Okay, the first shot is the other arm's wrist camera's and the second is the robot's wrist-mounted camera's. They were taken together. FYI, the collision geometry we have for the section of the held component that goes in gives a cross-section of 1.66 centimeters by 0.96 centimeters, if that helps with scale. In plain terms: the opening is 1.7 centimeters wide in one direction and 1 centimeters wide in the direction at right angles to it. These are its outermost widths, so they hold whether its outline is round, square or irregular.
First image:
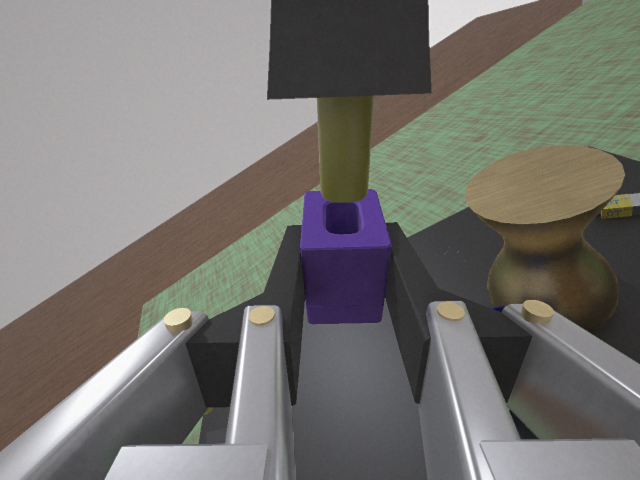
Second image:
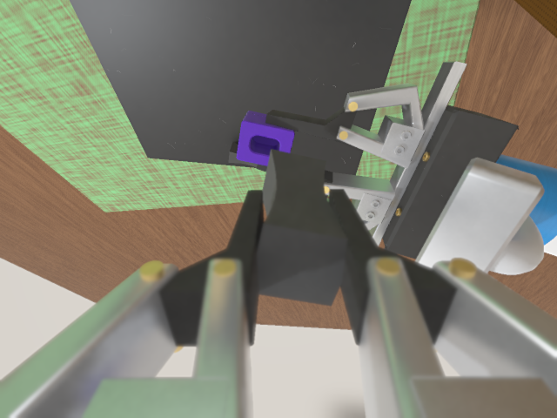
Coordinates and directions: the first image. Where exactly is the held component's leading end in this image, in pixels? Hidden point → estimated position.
[342, 183]

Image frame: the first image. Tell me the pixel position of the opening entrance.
[342, 214]

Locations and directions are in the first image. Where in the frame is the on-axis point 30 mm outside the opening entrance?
[343, 104]

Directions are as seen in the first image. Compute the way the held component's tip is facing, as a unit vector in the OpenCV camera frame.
[0.04, 0.79, 0.61]

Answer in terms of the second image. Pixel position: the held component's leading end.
[291, 163]

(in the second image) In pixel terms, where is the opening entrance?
[265, 146]

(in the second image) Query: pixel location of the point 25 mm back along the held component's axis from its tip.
[292, 183]

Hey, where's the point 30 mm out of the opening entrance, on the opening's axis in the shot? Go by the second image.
[261, 164]

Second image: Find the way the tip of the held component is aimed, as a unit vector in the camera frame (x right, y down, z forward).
[0.01, -0.49, 0.87]

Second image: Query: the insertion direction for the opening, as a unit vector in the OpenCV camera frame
[0.01, -0.49, 0.87]

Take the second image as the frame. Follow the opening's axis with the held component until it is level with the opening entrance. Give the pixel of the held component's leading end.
[290, 153]

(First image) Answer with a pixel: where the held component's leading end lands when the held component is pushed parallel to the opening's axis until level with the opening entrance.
[342, 247]

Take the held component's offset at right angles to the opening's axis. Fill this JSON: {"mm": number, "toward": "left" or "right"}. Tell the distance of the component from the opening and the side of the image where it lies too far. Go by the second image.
{"mm": 14.4, "toward": "right"}

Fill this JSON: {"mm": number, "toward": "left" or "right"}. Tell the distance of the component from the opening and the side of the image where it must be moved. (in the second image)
{"mm": 14.4, "toward": "left"}

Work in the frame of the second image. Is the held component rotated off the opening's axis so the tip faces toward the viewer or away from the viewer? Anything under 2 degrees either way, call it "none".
none

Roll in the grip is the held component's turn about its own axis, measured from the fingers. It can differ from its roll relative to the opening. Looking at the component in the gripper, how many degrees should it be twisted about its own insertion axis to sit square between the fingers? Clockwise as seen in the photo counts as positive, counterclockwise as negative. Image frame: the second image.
-13°

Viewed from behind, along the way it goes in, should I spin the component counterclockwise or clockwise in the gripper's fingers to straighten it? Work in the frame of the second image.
counterclockwise

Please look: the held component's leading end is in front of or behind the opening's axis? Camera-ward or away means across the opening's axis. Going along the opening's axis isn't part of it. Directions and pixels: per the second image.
Behind

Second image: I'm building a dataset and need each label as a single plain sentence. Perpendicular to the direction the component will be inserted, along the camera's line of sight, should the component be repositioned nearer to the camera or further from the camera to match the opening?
It should be repositioned nearer to the camera.

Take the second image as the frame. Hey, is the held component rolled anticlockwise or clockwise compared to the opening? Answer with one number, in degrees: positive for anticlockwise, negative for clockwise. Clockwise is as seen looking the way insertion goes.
0

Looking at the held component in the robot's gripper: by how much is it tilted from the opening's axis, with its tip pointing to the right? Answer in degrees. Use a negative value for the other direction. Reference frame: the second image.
0

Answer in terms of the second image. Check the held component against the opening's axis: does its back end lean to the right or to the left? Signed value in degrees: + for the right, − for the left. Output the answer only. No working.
0
